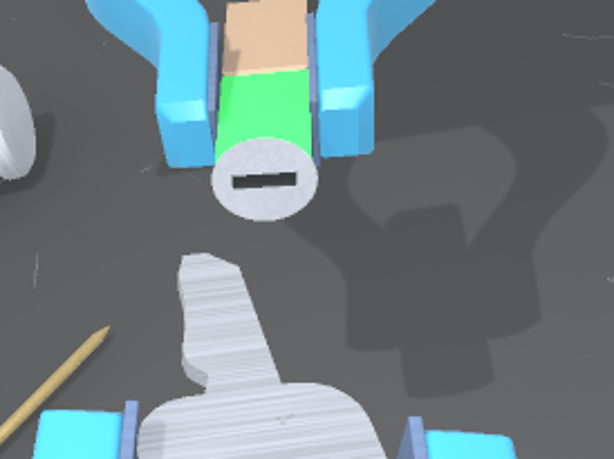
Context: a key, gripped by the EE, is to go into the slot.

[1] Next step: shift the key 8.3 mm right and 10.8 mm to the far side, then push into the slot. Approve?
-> No. Swing the key's tail end 15° left, pivoting on its leading end. Roll it 9° counterclockwise, as seen from its tail end. Then make that move, and guide it straight in.
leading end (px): (194, 261)
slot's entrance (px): (264, 180)
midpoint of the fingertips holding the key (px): (265, 453)
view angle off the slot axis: 38°
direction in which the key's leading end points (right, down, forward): [-0.15, -0.68, 0.72]
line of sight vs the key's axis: 43°
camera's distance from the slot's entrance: 15.1 cm
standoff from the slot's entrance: 29.5 mm
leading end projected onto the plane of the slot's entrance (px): (207, 115)
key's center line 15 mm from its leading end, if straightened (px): (185, 356)
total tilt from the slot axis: 15°
